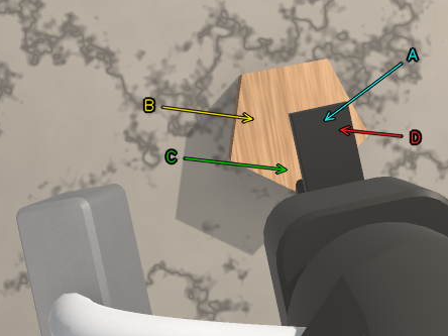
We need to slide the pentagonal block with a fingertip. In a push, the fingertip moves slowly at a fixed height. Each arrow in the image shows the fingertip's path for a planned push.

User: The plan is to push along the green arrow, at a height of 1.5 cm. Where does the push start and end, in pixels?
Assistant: From (184, 158) to (285, 169)

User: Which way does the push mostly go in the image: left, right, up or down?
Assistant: right

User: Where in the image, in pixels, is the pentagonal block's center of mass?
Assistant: (292, 124)

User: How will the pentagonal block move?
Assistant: It slides, and turns counterclockwise by about 30° (seen from above).
